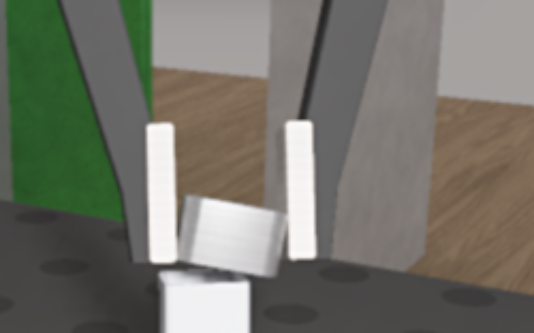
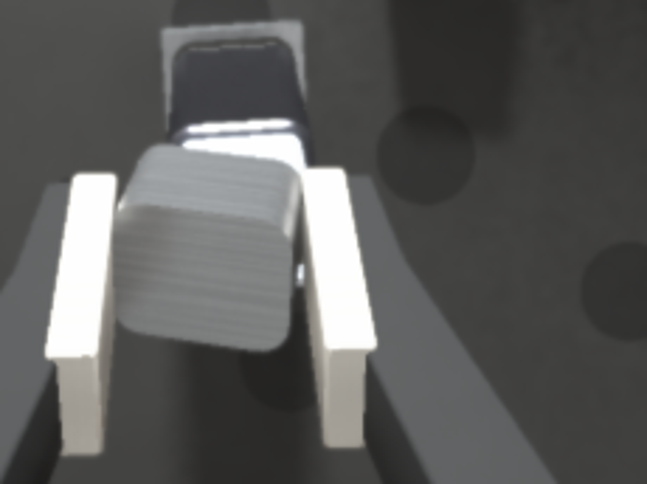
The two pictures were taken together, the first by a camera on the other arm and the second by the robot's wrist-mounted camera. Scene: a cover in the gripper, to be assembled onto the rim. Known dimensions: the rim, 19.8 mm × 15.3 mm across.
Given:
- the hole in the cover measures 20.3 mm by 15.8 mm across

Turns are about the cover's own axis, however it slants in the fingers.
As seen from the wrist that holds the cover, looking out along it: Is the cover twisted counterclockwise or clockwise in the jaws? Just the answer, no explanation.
clockwise
